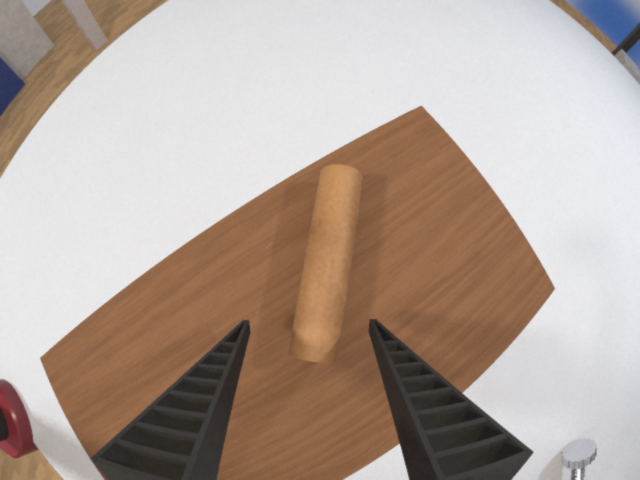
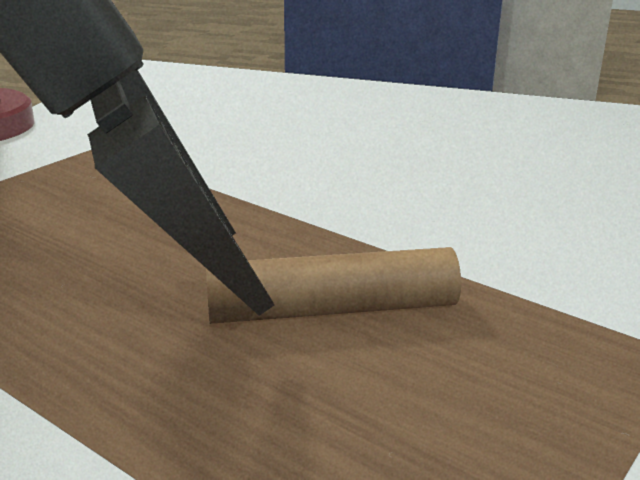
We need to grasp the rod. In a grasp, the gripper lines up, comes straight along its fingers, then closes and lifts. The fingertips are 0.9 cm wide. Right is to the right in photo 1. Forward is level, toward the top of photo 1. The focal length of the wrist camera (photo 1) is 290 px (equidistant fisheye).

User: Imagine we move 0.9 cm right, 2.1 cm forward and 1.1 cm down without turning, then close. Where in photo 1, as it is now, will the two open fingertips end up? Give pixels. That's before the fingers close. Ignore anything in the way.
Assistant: [268, 292] and [379, 291]

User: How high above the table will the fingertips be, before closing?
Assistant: 1.3 cm

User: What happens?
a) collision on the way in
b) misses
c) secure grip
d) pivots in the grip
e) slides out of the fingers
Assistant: c

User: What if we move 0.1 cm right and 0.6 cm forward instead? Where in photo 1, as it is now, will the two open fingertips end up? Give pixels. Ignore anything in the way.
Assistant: [251, 316] and [370, 315]

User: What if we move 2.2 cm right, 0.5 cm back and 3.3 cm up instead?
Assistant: [280, 341] and [423, 335]

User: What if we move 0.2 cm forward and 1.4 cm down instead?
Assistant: [254, 322] and [364, 321]

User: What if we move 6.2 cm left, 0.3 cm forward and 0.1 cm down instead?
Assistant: [159, 314] and [264, 320]
